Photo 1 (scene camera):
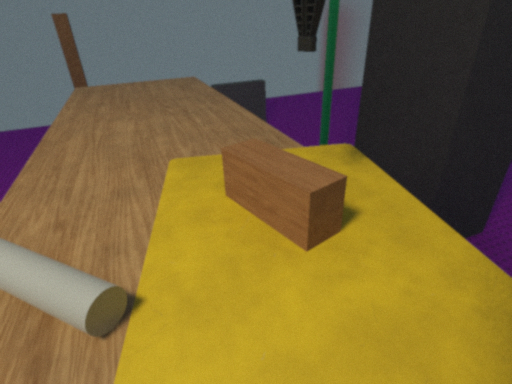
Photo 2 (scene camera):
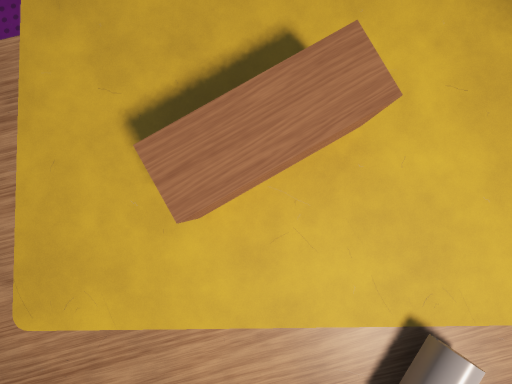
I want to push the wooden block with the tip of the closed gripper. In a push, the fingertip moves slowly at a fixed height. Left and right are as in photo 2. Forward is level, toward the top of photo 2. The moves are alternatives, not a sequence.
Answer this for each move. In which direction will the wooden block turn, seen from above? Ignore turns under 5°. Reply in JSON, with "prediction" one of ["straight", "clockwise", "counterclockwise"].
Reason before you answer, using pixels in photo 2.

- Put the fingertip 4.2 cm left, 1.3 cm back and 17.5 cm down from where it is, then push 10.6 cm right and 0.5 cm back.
Center of mass: [266, 134]
Path: [185, 110] to [312, 116]
Looking along the push, its line passes 2.2 cm left of the center of mass.
Pushing on the left turns it clockwise.
Answer: {"prediction": "clockwise"}

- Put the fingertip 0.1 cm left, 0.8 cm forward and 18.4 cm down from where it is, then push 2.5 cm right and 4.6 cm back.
Center of mass: [266, 134]
Path: [236, 90] to [265, 143]
The line of the push goes through the center of mass.
That leaves almost no lever to turn it.
Answer: {"prediction": "straight"}

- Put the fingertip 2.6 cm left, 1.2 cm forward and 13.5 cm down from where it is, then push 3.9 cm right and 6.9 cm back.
Center of mass: [266, 134]
Path: [195, 57] to [252, 155]
Looking along the push, its line passes 1.9 cm right of the center of mass.
Pushing on the right turns it counterclockwise.
Answer: {"prediction": "counterclockwise"}

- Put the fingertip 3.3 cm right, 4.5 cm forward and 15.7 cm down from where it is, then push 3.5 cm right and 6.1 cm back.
Center of mass: [266, 134]
Path: [278, 30] to [323, 106]
Looking along the push, its line passes 5.0 cm left of the center of mass.
Pushing on the left turns it clockwise.
Answer: {"prediction": "clockwise"}

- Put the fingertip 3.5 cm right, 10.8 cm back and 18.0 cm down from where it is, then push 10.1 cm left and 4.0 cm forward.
Center of mass: [266, 134]
Path: [278, 224] to [158, 176]
Looking along the push, its line passes 6.1 cm left of the center of mass.
Pushing on the left turns it clockwise.
Answer: {"prediction": "clockwise"}

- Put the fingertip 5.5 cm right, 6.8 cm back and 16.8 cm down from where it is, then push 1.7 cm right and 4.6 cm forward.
Center of mass: [266, 134]
Path: [304, 175] to [324, 119]
Looking along the push, its line passes 3.9 cm right of the center of mass.
Pushing on the right turns it counterclockwise.
Answer: {"prediction": "counterclockwise"}
